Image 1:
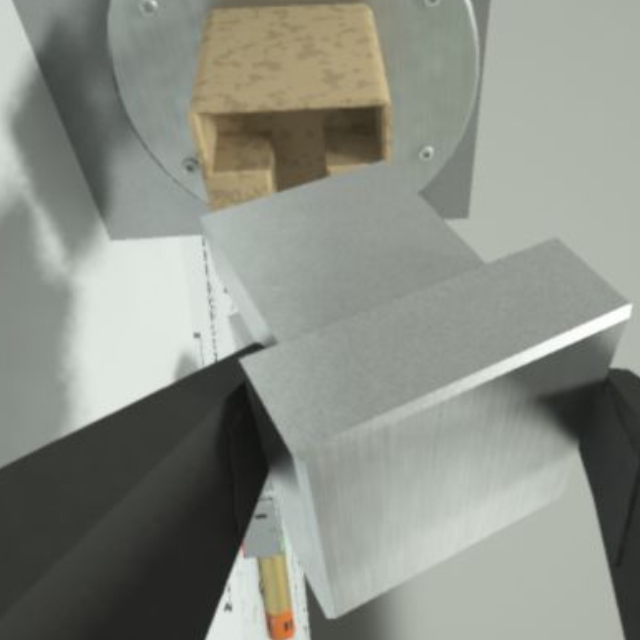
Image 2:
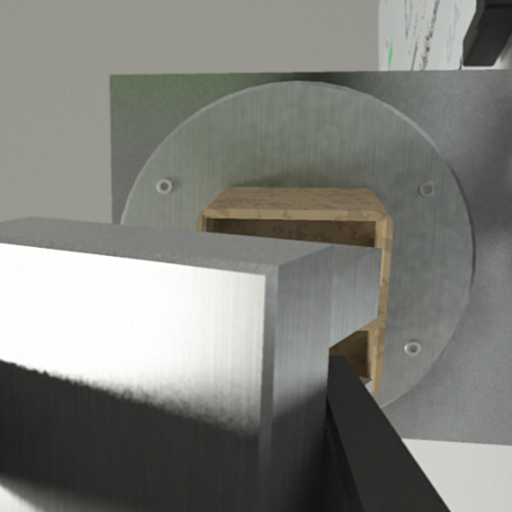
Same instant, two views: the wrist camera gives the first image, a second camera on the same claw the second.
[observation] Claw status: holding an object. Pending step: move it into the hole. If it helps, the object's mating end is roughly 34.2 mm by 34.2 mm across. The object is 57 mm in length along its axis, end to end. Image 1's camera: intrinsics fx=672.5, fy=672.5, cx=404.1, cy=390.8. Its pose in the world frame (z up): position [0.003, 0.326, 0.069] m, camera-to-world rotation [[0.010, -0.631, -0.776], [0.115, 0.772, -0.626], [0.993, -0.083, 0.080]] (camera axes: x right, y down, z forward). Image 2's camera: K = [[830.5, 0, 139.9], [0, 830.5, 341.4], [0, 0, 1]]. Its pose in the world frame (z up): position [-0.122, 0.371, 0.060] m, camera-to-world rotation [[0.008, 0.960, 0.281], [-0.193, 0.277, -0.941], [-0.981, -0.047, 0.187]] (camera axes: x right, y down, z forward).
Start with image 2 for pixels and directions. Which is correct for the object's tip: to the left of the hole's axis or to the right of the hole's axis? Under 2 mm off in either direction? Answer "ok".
ok
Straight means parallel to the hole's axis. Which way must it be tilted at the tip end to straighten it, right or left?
left
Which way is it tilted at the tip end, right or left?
right
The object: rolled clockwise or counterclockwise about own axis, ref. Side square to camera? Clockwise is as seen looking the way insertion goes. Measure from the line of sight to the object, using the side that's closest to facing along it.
clockwise
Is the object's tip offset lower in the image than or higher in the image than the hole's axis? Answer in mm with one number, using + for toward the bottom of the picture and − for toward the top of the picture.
-0.3
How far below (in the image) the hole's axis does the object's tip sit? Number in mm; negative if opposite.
-0.3
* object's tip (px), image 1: [304, 260]
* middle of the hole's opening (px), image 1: [300, 191]
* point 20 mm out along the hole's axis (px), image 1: [302, 251]
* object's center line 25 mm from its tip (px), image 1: [365, 344]
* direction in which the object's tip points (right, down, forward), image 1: [-0.50, -0.68, 0.54]
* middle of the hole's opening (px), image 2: [288, 304]
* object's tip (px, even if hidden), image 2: [284, 332]
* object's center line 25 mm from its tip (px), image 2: [217, 368]
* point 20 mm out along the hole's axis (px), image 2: [286, 330]
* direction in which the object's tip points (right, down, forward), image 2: [0.56, -0.24, 0.79]
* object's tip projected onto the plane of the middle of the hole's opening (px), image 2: [287, 303]
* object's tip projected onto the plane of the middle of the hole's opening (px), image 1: [302, 192]
